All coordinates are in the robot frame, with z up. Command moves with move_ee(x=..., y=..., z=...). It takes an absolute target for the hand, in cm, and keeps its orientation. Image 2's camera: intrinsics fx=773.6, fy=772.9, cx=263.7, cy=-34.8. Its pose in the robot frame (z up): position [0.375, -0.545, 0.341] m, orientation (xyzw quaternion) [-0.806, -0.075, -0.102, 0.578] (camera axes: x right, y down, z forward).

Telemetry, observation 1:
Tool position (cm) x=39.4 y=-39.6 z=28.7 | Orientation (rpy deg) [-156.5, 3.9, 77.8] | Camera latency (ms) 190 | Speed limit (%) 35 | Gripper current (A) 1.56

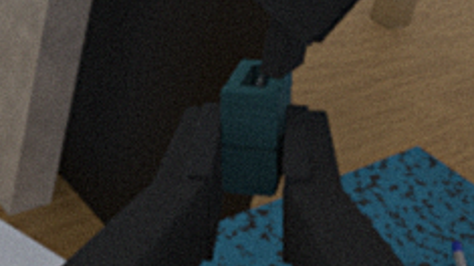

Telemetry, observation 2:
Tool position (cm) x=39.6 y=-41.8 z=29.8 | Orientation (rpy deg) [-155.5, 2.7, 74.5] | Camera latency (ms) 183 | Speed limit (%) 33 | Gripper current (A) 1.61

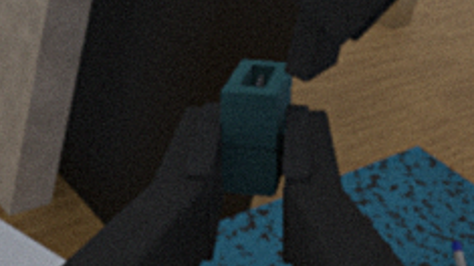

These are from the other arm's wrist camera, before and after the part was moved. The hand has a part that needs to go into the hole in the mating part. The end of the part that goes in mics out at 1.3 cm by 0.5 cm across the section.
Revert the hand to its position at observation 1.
move_ee(x=39.4, y=-39.6, z=28.7)
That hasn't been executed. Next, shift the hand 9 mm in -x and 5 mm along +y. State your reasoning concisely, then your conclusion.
Now at x=39.6 y=-41.8 z=29.8
Move by x=-0.9 y=0.5 z=0.0
x: 39.6 - 0.9 = 38.7
y: -41.8 + 0.5 = -41.3
z: 29.8 + 0.0 = 29.8
Final answer: move_ee(x=38.7, y=-41.3, z=29.8)
